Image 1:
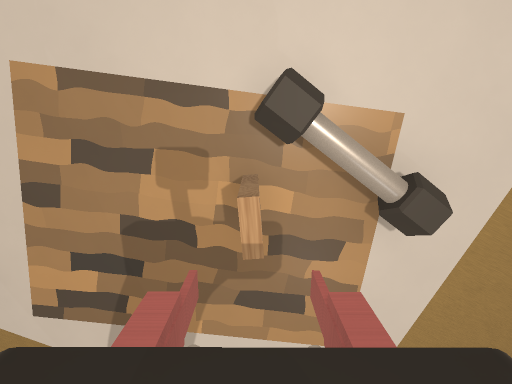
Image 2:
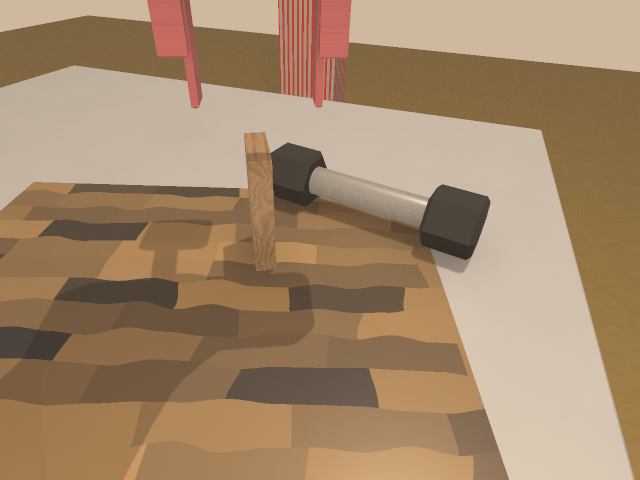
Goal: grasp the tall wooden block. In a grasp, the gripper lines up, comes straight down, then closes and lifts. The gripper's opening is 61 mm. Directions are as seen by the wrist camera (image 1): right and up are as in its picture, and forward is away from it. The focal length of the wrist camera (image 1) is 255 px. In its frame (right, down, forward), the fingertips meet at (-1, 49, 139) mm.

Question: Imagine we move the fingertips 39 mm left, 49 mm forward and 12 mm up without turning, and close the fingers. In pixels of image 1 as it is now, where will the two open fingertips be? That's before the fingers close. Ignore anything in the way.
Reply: (159, 242) and (242, 242)

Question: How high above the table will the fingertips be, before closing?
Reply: 66 mm

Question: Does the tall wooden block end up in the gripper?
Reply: No

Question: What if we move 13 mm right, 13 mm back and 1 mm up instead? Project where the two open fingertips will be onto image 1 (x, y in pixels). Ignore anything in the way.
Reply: (217, 290) and (341, 291)

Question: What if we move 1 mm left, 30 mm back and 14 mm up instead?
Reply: (180, 274) and (322, 274)

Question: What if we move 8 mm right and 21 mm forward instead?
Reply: (219, 270) and (316, 270)

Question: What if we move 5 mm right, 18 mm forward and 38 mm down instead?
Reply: (212, 333) and (311, 333)
